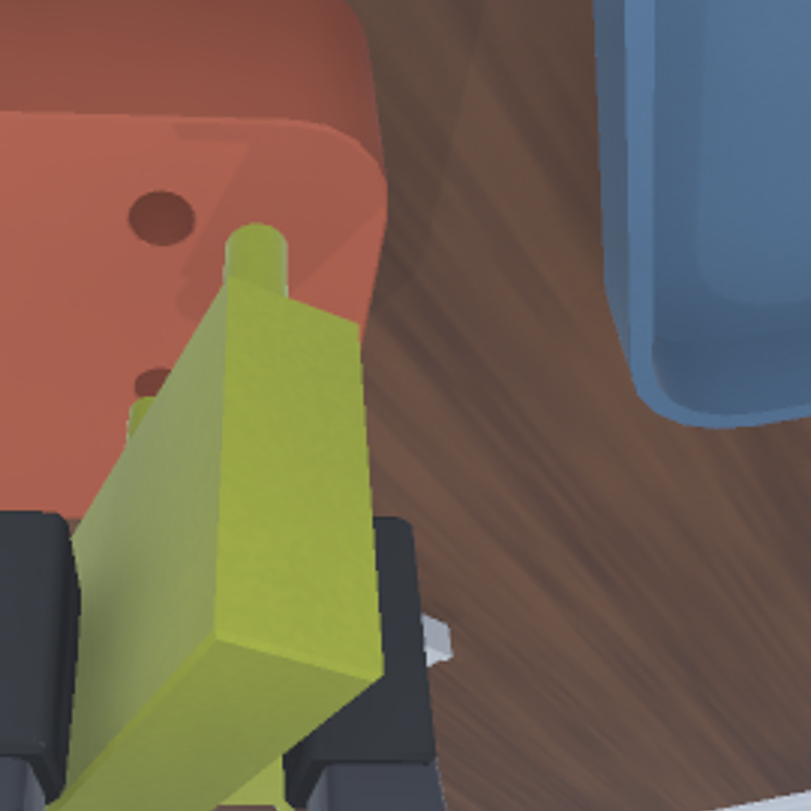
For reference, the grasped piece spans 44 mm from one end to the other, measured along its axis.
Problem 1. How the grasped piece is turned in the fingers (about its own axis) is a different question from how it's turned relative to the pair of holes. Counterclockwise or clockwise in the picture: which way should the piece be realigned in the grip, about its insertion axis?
counterclockwise
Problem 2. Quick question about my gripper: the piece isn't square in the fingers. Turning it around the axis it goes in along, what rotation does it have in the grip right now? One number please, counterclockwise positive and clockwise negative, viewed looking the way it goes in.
-23°
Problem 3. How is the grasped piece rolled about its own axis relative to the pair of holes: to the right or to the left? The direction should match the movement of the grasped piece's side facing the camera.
Right
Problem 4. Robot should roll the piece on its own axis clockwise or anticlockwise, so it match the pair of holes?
anticlockwise
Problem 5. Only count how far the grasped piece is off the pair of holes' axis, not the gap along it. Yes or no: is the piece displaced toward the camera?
Yes
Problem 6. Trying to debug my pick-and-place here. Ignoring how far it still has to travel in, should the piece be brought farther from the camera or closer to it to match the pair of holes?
Farther
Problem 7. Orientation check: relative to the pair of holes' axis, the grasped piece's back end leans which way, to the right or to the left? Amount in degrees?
Left, 1°
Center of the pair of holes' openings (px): (162, 312)
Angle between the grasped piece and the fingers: 10°
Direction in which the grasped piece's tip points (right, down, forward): [0.06, -0.78, 0.62]
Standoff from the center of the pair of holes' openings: 9.9 mm
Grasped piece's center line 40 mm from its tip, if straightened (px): (186, 722)
